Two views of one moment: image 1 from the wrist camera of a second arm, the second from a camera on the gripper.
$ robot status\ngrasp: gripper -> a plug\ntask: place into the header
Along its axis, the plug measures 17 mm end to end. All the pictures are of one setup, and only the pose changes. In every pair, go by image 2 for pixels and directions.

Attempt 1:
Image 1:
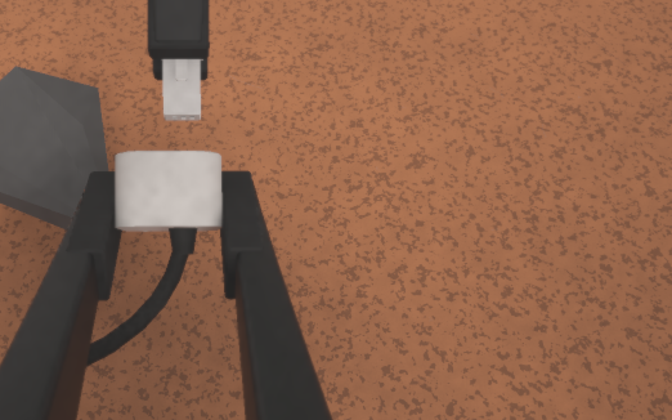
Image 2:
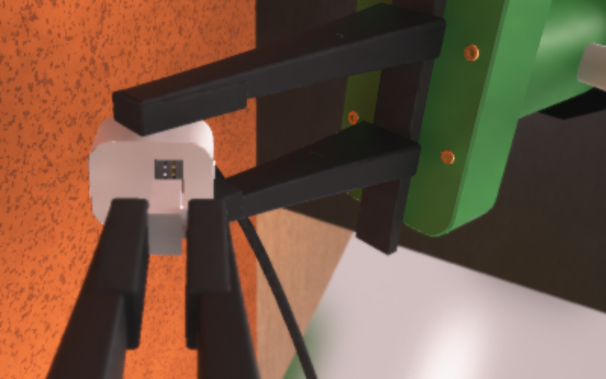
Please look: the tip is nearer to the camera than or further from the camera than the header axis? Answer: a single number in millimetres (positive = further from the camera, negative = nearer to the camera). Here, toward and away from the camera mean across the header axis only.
0
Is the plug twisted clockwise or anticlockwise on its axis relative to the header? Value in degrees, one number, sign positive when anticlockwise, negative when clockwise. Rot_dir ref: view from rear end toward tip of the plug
0
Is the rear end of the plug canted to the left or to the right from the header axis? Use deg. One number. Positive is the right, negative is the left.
0
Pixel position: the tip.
(167, 195)

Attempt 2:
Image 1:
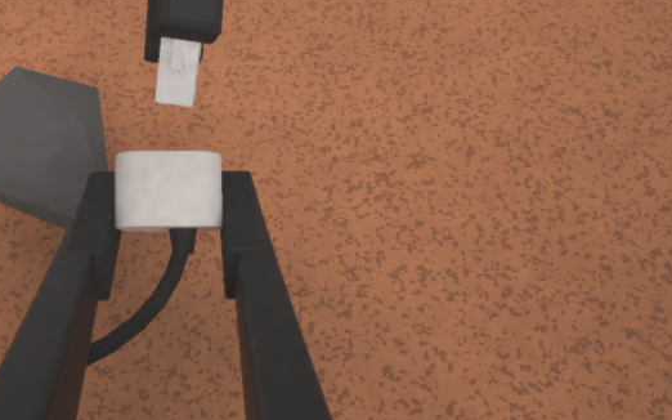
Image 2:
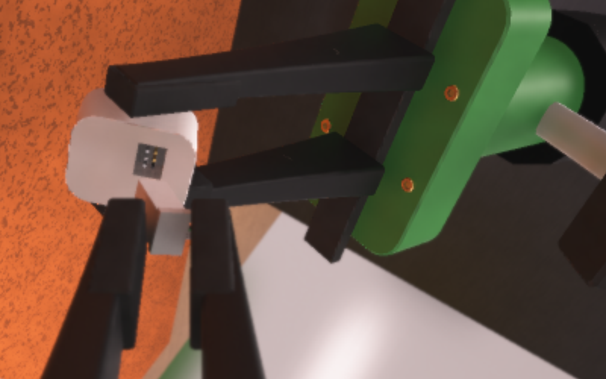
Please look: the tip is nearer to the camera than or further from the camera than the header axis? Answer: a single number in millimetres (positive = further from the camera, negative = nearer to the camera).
+2
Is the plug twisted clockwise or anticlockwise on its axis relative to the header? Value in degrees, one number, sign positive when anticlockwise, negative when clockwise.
-3
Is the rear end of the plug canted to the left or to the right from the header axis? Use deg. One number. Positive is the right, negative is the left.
+20
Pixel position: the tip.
(148, 196)

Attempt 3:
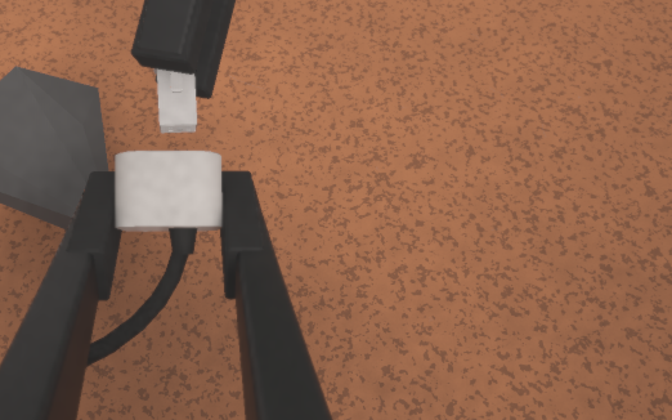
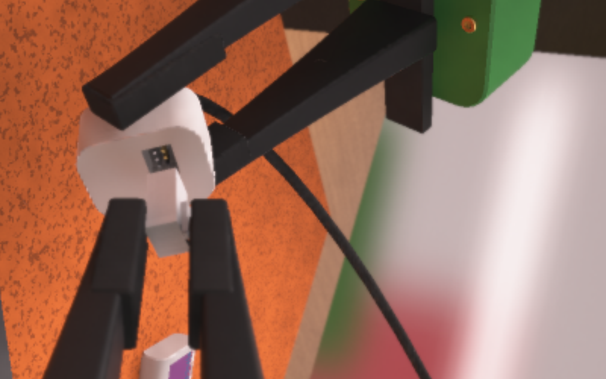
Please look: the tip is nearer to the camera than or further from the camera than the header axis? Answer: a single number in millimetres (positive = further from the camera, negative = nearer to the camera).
+1
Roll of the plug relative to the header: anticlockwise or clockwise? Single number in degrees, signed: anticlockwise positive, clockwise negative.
+2
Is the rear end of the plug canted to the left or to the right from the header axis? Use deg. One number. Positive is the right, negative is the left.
-2
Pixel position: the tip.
(167, 183)

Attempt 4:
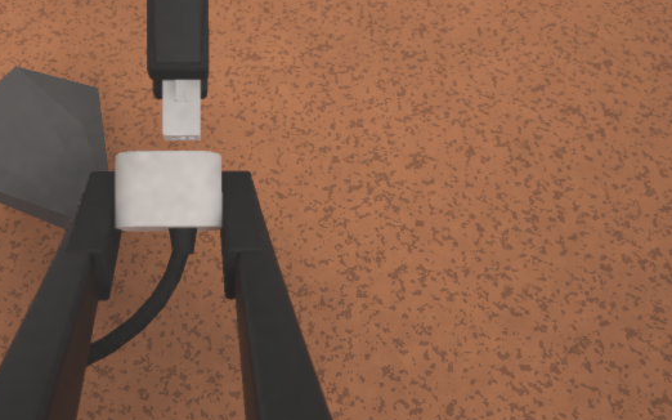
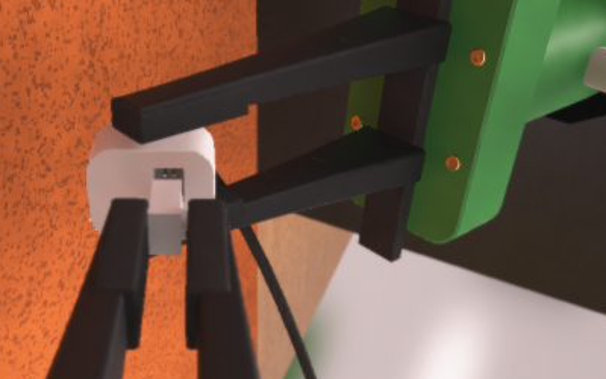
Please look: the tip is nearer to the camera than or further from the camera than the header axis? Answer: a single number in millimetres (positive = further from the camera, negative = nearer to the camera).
0
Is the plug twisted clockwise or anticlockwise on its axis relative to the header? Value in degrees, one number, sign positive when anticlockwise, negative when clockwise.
0
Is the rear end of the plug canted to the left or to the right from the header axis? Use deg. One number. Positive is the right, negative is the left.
0
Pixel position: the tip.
(167, 195)

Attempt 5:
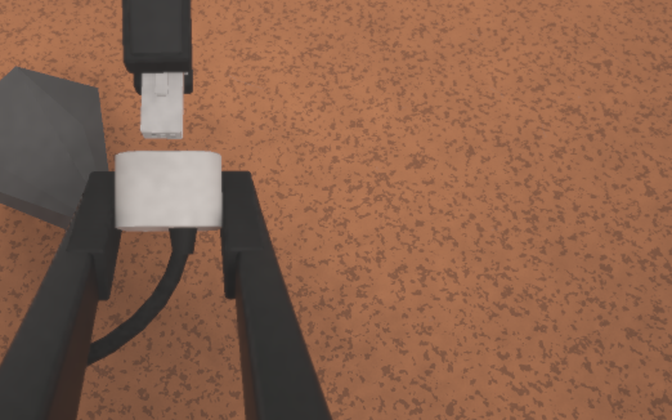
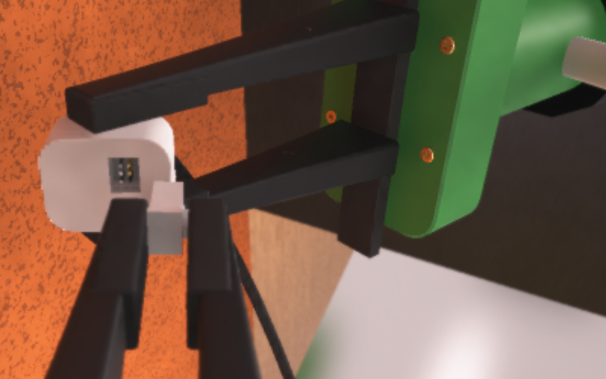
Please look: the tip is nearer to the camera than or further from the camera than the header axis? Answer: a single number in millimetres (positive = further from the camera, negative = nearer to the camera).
+2
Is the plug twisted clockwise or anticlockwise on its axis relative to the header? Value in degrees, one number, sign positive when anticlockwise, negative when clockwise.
-1
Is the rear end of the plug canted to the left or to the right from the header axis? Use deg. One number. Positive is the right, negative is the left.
-1
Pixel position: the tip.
(169, 198)

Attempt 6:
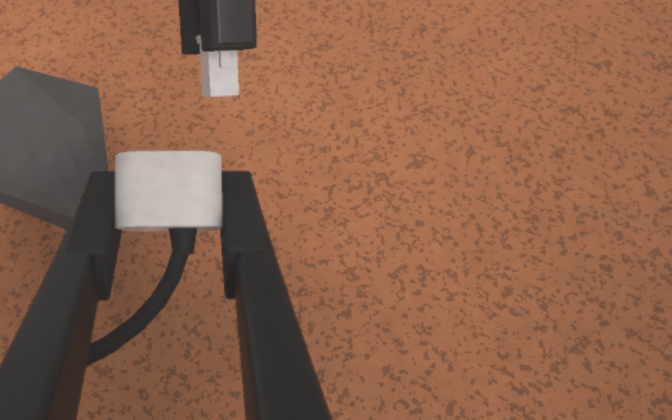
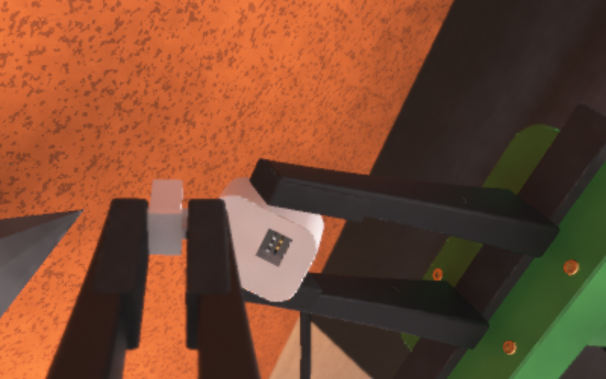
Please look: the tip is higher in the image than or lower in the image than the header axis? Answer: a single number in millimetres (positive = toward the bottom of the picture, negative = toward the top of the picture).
-20
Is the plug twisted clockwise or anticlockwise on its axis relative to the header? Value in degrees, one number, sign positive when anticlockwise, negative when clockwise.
+19
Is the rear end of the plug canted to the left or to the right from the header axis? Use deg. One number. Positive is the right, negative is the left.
+15
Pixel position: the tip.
(167, 195)
